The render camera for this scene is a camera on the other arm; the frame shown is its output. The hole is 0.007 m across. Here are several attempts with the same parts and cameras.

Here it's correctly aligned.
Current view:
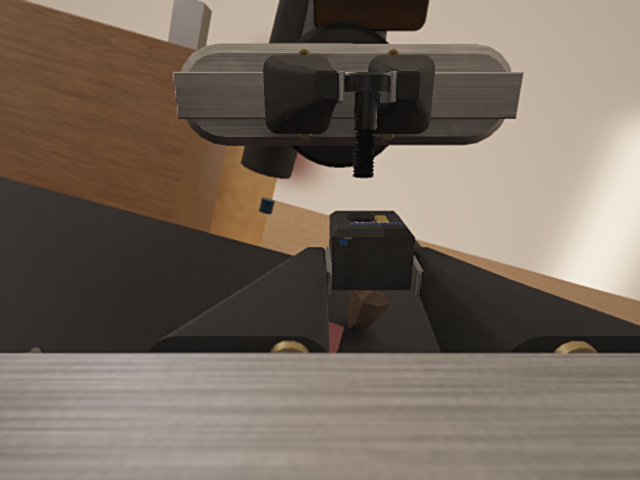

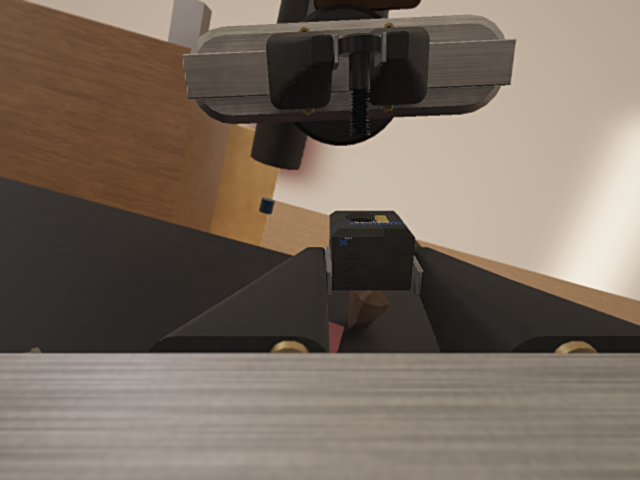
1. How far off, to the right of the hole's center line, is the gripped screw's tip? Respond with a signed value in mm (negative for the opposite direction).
-1.3

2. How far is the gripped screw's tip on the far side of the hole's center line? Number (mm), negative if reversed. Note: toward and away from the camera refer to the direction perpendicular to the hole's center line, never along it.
11.2

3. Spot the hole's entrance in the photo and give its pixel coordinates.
[361, 217]

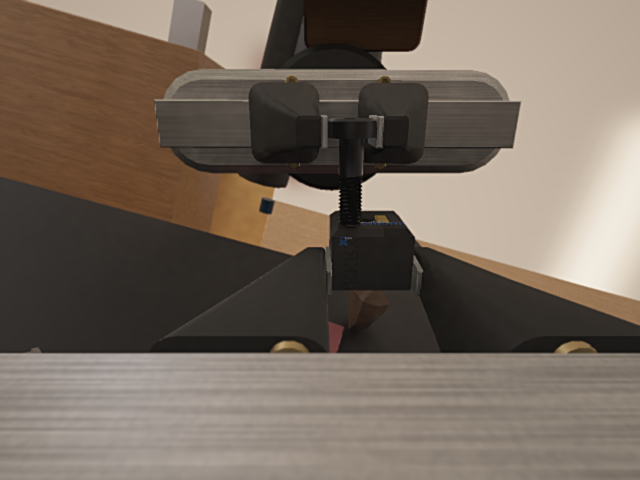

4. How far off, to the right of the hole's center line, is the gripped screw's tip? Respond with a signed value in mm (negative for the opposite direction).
-3.0

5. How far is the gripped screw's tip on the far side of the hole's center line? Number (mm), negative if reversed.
-10.4

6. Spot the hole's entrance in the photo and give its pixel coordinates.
[361, 217]

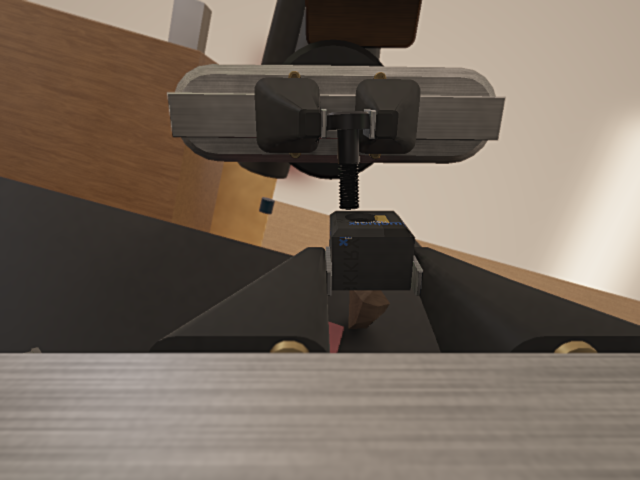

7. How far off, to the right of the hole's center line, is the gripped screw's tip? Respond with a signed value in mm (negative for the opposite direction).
-3.5

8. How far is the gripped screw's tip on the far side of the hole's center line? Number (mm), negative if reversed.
0.9

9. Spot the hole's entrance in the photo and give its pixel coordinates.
[361, 217]

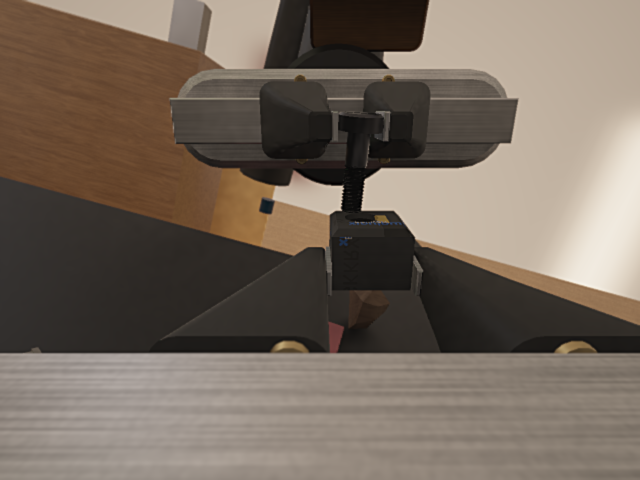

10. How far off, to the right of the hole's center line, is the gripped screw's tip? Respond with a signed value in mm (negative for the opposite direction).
-3.0

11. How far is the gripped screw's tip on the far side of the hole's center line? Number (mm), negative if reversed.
-1.2

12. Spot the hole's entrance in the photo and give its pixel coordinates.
[361, 217]

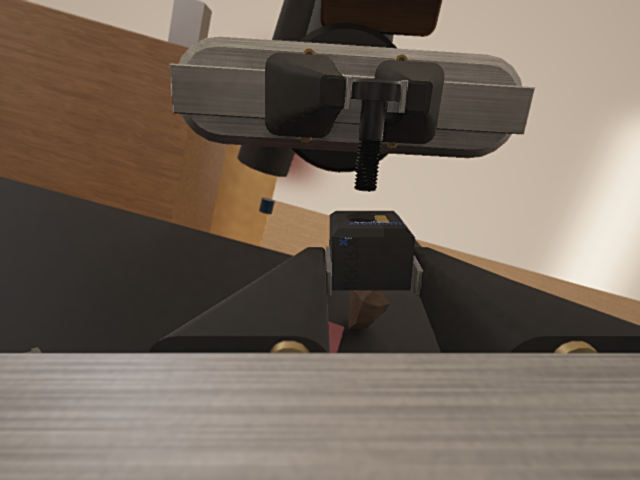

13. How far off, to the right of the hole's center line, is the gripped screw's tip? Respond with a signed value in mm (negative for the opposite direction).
0.7

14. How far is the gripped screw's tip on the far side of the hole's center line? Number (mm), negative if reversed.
-6.7

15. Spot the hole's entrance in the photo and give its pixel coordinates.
[361, 217]

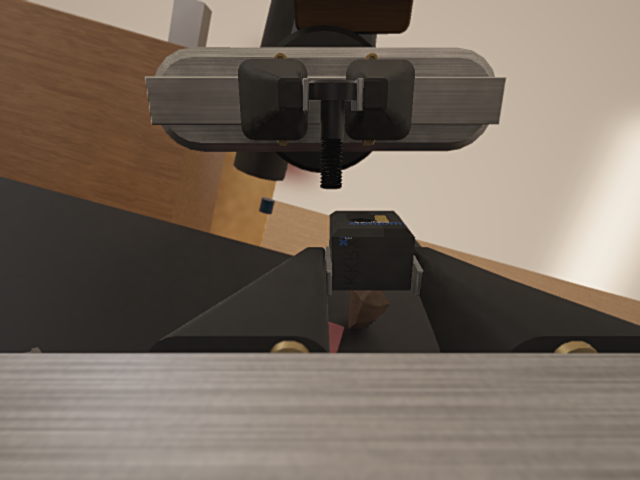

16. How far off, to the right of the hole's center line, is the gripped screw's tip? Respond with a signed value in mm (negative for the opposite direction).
-8.3

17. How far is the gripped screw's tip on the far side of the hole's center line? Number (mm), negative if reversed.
-5.4

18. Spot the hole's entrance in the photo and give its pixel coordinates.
[361, 217]
